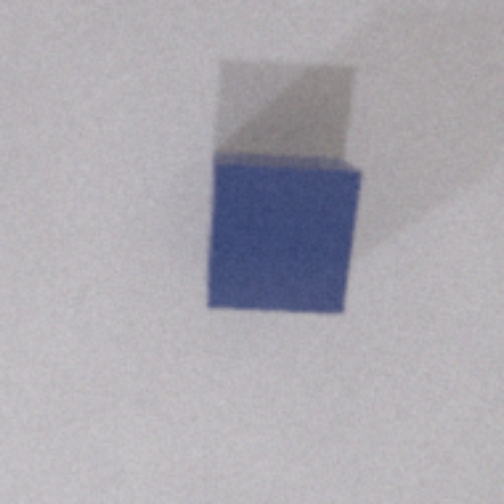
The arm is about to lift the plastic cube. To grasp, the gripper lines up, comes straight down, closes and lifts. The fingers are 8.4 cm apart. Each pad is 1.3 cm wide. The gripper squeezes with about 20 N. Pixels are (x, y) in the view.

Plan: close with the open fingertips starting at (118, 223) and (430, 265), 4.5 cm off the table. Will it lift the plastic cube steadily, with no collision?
No
